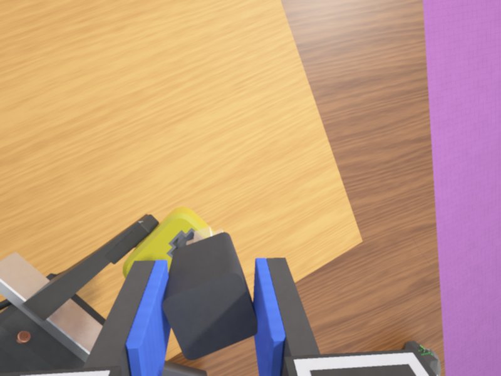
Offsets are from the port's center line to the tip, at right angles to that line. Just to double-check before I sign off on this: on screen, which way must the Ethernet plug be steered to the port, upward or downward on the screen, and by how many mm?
Downward, 7.2 mm
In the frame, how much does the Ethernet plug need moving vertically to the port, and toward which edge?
7.2 mm, toward the bottom edge
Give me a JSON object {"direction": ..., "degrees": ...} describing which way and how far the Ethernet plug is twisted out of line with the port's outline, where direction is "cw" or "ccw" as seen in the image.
{"direction": "cw", "degrees": 25.7}
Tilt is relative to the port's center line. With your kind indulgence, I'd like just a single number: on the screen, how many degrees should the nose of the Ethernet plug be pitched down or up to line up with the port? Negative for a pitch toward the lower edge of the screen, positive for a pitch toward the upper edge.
-5.7°
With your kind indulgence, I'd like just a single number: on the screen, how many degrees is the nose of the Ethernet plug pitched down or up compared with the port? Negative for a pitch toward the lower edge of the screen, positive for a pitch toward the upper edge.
+5.7°
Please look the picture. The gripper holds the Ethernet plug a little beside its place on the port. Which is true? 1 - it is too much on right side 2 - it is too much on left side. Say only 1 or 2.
1
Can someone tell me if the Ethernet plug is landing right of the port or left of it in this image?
It's landing right of it.
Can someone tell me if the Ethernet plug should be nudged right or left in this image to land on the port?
It should be nudged left.
